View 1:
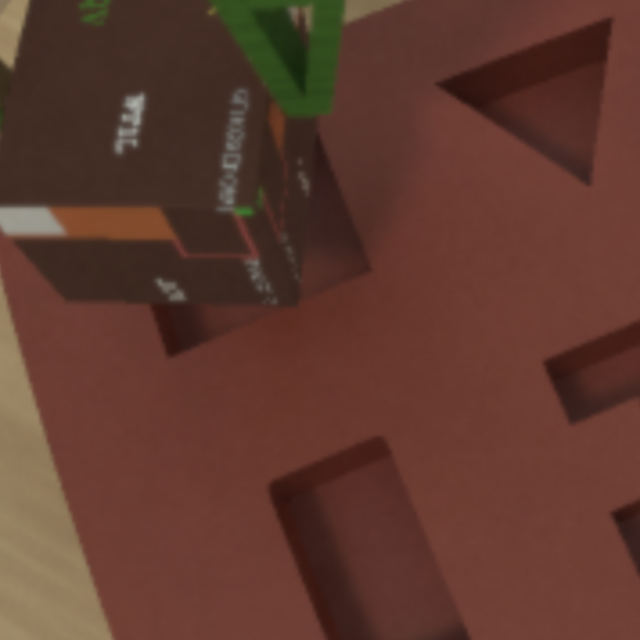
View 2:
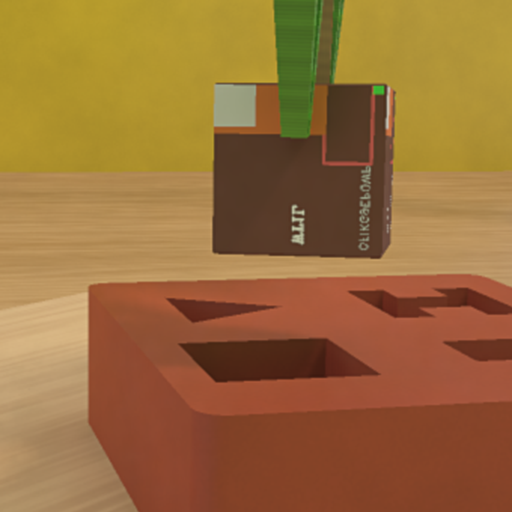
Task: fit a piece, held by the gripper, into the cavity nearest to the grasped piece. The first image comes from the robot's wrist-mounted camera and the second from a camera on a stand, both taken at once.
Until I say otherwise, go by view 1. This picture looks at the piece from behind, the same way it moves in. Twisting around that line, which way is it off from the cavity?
Clockwise.
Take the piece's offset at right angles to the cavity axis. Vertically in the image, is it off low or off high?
Low
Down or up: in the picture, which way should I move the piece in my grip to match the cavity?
up
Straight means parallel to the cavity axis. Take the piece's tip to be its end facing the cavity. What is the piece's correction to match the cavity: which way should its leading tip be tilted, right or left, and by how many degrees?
Right, 4 degrees
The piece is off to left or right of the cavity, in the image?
Right
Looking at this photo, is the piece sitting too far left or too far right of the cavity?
It's sitting too far right.
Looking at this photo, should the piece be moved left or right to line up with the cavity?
It should be moved left.
